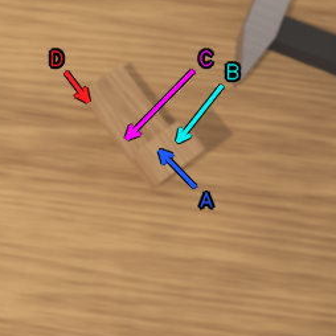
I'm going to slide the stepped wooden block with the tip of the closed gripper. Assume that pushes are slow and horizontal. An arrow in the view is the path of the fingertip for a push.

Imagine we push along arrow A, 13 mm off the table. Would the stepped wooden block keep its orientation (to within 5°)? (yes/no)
yes
